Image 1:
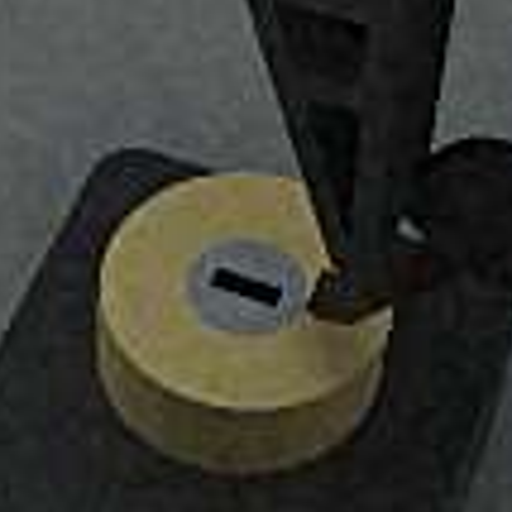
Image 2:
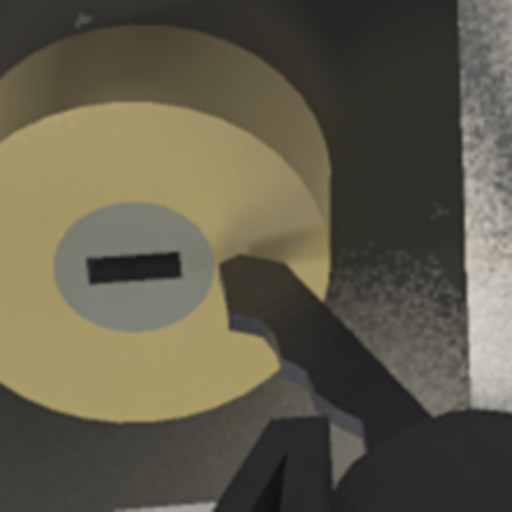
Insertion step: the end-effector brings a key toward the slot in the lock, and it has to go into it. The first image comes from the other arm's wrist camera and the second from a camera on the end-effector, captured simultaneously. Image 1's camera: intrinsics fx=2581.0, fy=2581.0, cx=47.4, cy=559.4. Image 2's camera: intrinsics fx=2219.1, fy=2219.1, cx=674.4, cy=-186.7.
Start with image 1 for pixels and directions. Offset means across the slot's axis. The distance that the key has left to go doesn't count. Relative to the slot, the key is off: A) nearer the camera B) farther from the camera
A
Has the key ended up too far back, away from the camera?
No
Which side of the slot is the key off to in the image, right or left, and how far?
Right, 7.3 mm
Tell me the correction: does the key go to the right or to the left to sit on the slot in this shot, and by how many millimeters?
To the left, 7.3 millimeters
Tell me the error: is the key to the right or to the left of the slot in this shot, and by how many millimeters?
To the right, 7.3 millimeters
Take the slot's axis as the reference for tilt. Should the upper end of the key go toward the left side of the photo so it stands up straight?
Yes
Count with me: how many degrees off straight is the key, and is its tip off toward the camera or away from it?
15 degrees, away from the camera.
